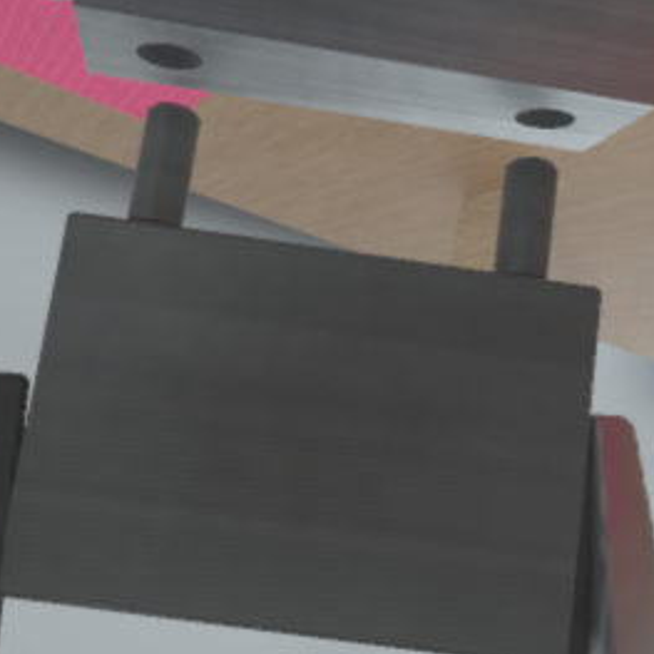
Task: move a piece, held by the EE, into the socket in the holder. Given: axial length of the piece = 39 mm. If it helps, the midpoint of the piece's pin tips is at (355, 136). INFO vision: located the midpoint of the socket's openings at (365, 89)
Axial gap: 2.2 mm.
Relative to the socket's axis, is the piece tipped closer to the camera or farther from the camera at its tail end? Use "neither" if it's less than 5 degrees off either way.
neither
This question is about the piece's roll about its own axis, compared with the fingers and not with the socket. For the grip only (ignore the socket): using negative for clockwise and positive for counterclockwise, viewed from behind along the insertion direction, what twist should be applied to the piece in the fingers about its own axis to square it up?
-10°
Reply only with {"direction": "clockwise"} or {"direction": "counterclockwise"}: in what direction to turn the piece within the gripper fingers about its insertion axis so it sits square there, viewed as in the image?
{"direction": "clockwise"}
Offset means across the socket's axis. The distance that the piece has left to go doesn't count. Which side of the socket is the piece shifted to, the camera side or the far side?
The far side, 5.2 mm.
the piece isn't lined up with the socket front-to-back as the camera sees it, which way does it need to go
forward, toward the camera
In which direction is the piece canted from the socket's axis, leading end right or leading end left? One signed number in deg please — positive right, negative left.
3
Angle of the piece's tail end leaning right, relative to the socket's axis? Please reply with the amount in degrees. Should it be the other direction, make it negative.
-3
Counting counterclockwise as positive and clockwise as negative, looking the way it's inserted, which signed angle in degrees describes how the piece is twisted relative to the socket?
10°
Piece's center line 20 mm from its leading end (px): (320, 374)
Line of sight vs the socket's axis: 70 degrees
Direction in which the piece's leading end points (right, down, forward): [0.13, -0.98, 0.17]
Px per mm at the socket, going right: 12.8
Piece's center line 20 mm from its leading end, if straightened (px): (333, 375)
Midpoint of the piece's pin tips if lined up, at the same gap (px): (363, 116)
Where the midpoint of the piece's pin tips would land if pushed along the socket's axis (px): (357, 111)
